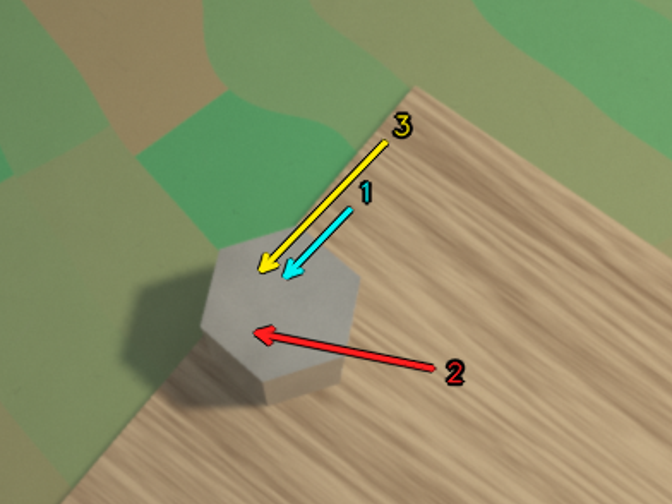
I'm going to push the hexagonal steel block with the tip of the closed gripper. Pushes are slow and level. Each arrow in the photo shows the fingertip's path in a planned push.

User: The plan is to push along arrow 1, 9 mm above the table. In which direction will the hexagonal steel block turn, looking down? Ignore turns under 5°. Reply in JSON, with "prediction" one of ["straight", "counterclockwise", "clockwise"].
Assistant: {"prediction": "counterclockwise"}
